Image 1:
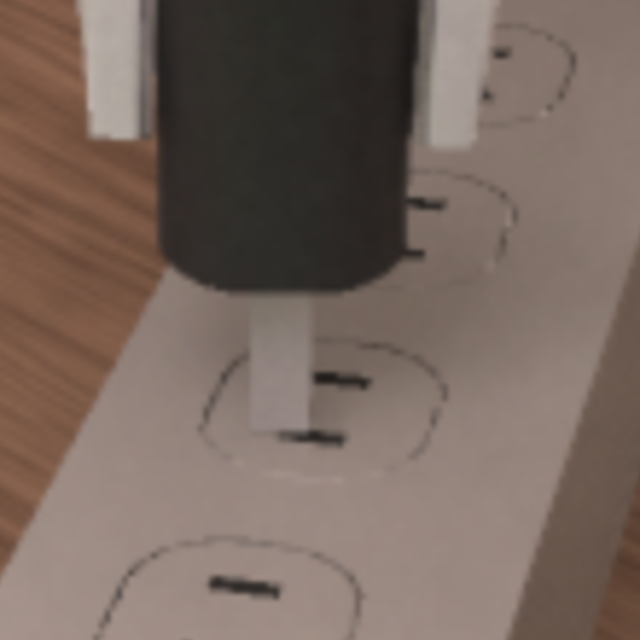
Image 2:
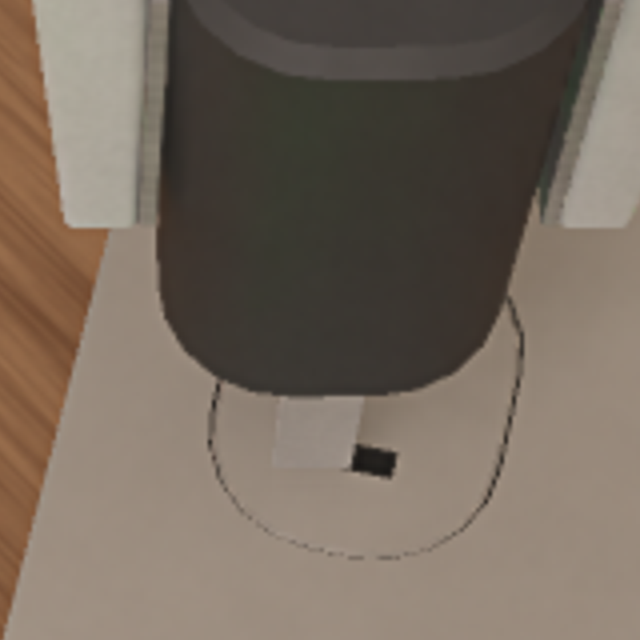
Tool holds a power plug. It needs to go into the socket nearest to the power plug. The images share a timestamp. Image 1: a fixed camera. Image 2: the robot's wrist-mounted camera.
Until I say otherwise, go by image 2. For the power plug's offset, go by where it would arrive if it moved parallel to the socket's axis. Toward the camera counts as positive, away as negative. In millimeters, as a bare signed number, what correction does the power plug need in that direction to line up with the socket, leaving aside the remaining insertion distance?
-1.8
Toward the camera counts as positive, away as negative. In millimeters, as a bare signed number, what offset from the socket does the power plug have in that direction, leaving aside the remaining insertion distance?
1.8
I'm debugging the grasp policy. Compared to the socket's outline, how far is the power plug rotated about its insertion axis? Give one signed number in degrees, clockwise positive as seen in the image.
-13°
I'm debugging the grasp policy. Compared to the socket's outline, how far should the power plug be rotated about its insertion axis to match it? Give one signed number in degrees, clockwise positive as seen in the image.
13°
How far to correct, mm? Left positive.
-4.7 mm
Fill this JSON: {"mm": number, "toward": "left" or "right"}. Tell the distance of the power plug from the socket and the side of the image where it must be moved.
{"mm": 4.7, "toward": "right"}
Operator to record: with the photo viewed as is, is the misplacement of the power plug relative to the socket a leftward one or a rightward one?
Leftward
